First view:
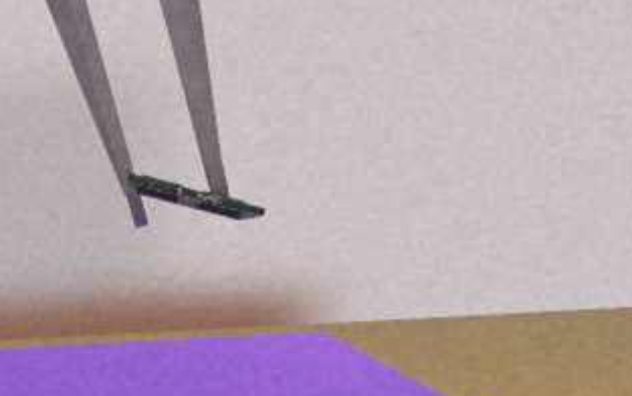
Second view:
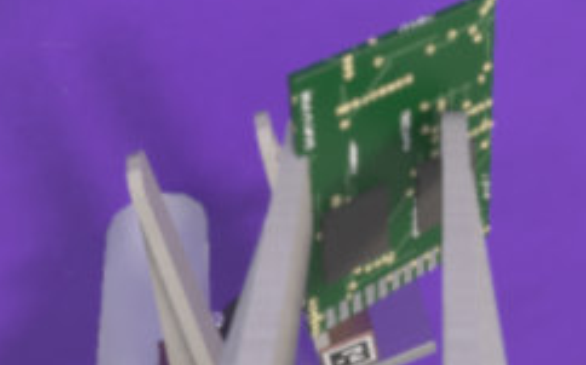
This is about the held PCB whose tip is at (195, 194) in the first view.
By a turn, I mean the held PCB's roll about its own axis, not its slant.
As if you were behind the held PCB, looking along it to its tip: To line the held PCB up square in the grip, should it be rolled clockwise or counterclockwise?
clockwise
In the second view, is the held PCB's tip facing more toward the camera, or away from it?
away
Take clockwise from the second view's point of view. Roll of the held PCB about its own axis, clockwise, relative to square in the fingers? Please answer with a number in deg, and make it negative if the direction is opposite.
-32
